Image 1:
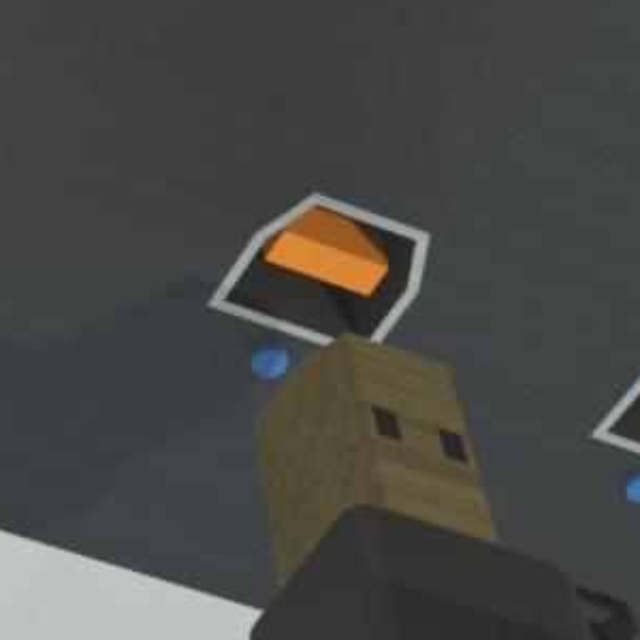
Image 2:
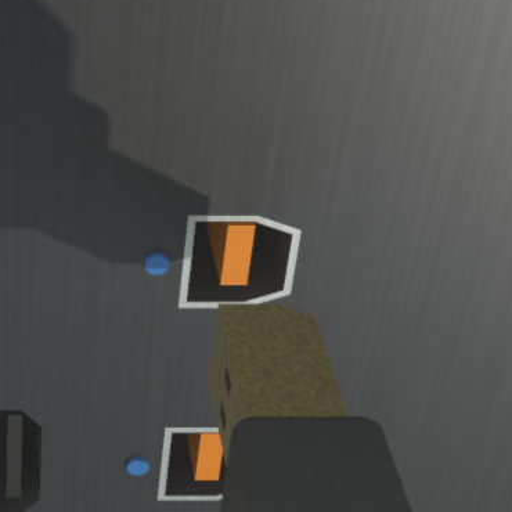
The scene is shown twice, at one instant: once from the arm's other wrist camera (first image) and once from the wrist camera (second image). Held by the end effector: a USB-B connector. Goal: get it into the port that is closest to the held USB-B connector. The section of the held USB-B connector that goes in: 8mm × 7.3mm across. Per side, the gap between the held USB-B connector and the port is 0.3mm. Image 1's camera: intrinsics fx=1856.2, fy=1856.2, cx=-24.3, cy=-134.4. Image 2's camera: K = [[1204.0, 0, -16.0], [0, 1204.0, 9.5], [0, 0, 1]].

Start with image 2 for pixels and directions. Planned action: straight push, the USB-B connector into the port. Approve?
Yes. It's lined up and straight, so push it straight in.
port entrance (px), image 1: (329, 273)
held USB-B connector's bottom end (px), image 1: (358, 394)
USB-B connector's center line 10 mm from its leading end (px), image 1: (397, 560)
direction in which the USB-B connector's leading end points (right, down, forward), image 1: [0.00, -0.50, 0.87]
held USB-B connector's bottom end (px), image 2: (260, 340)
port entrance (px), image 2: (239, 262)
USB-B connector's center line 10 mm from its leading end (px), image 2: (289, 447)
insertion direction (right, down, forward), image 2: [0.00, -0.50, 0.87]
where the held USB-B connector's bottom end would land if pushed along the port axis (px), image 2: (239, 262)
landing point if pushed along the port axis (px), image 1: (329, 273)
